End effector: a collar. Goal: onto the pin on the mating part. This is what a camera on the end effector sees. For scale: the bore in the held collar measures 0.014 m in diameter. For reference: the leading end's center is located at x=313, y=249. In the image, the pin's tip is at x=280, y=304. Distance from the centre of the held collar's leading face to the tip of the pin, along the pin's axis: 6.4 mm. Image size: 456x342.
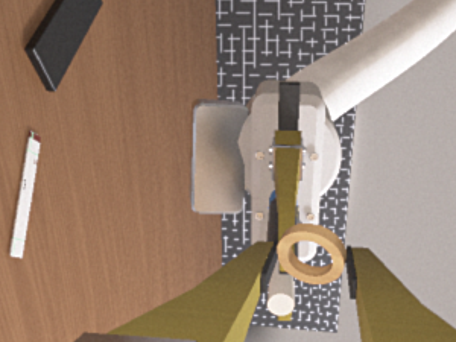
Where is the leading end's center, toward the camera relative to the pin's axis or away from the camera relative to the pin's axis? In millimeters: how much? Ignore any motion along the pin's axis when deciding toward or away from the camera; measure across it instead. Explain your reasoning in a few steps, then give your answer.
Leading end at x=313, y=249, pin at x=280, y=304
Gap along the axis ≈ 6.4 mm
Pushed straight on, it lands at x=312, y=239
Its miss has a component of 64.7 px toward the camera
Scale that way ≈ 2.57 px/mm
Offset = 64.7 / 2.57 = 25.2 mm
So: Toward, 25.2 mm
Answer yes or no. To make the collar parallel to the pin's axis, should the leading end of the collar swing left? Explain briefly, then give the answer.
Leading end at x=313, y=249
10 mm back along its center line: x=304, y=271
If it were straight, that would be at x=315, y=267
The difference has a component of 10.7 px left
At about 3.48 px/mm, that's 10.7 / 3.48 = 3.1 mm
Its tail end leans asin(3.1 / 10) = 18° that way, so its leading end points right
So: Yes
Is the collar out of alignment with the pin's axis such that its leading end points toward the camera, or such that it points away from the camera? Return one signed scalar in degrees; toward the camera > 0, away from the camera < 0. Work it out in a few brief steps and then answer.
Leading end at x=313, y=249
10 mm back along its center line: x=304, y=271
If it were straight, that would be at x=315, y=267
The difference has a component of 5.8 px away from the camera
At about 2.93 px/mm, that's 5.8 / 2.93 = 2.0 mm
Its tail end leans asin(2.0 / 10) = 12° that way, so its leading end points toward the camera
So: 12
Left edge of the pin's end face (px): x=267, y=305
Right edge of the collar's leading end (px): x=347, y=255
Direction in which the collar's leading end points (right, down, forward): [0.30, -0.64, 0.71]
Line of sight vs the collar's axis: 44°
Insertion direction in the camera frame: [0.00, -0.49, 0.87]
